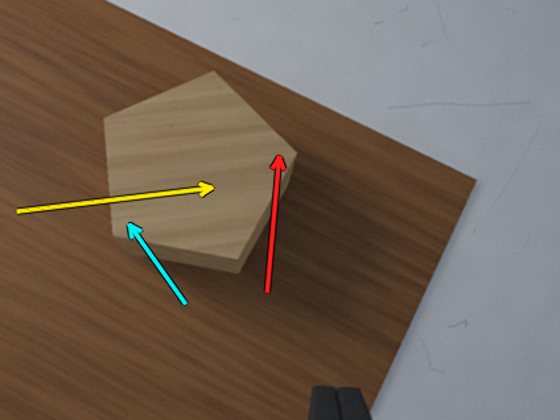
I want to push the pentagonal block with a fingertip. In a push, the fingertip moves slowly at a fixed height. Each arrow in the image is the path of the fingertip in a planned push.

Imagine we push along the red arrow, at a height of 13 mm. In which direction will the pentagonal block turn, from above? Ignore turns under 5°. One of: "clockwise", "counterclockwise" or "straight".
counterclockwise
